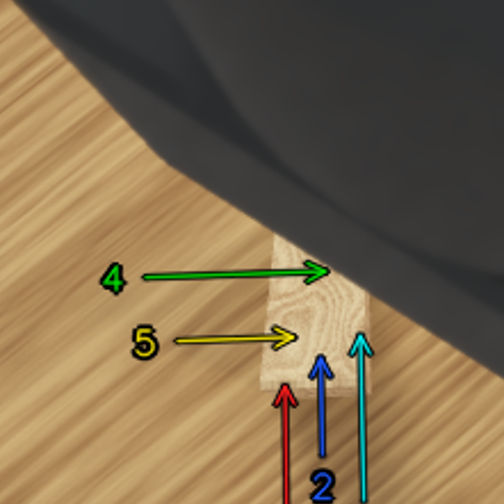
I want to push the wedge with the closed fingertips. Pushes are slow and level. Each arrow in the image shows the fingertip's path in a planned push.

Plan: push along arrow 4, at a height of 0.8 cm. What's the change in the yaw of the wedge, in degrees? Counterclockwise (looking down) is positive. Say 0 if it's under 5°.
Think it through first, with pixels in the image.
The push goes from (145, 277) to (325, 271).
In the image, it goes mostly right.
The center of mass is at (319, 333).
The push's line passes above the center of mass.
Pushing right, above the center of mass, turns it clockwise.
Answer: -48
